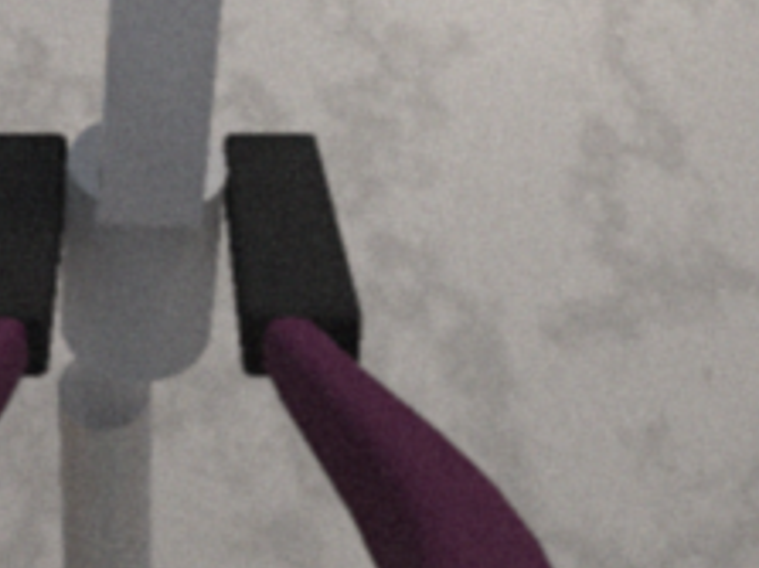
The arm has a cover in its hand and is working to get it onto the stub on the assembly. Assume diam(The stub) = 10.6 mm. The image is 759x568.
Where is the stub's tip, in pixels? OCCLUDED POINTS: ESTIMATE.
[104, 386]

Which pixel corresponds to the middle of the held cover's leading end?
[135, 321]

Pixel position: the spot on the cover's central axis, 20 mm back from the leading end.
[148, 150]

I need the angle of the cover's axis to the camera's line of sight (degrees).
48

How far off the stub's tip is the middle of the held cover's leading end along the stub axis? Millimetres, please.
14 mm

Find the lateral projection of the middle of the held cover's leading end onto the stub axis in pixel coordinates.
[103, 286]

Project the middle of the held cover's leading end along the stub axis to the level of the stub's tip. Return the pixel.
[135, 424]

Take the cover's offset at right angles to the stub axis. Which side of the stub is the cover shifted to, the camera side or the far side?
The camera side, 5 mm.

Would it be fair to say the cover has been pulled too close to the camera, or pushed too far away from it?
pulled

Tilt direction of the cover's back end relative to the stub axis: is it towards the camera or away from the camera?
Away

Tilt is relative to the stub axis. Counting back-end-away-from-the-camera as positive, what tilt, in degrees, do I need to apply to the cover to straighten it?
-3 degrees

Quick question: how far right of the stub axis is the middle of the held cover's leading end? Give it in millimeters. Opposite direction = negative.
3

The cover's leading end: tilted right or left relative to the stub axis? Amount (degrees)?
4° left

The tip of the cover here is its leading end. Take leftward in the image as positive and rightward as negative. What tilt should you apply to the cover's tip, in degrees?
-4°
